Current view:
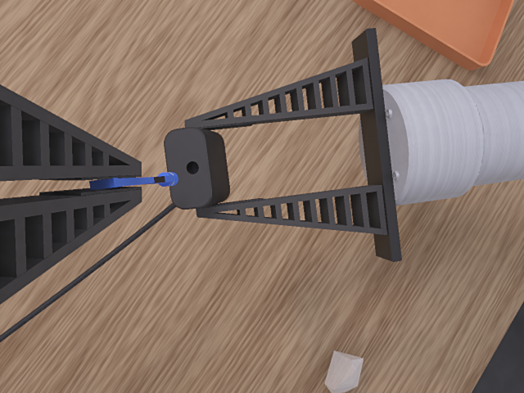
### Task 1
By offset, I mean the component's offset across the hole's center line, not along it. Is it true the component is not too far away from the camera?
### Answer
No

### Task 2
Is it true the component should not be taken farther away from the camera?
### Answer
Yes

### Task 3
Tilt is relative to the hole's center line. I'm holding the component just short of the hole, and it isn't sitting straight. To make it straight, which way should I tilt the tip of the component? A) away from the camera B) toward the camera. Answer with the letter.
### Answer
B

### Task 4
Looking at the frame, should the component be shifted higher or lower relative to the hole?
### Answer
Higher
